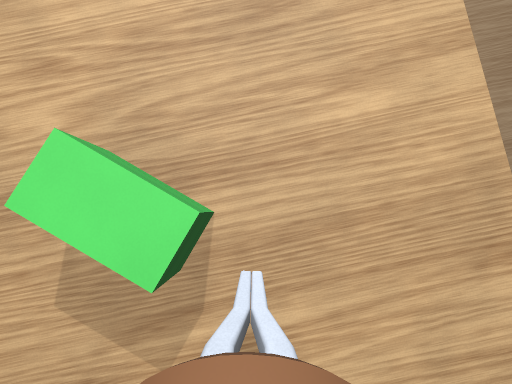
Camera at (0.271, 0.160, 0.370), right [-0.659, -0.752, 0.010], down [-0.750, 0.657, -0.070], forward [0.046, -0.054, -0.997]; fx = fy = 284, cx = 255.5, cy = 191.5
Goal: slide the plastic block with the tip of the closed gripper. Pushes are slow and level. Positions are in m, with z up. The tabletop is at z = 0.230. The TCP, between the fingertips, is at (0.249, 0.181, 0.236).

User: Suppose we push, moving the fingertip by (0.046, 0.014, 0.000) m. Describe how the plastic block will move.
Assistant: It slides along with almost no turn.

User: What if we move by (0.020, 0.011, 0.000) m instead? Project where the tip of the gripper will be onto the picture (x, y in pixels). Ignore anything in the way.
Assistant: (204, 262)
